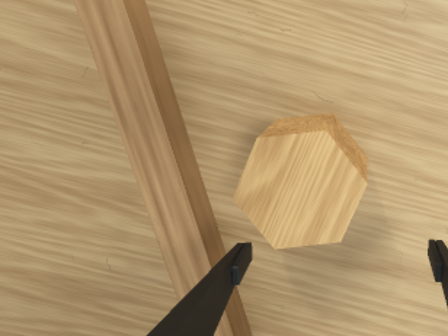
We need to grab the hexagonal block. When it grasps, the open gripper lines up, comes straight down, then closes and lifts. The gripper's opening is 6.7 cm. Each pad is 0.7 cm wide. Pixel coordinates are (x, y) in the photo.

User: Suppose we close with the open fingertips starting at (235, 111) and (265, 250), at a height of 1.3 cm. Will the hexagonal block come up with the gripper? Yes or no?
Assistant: No
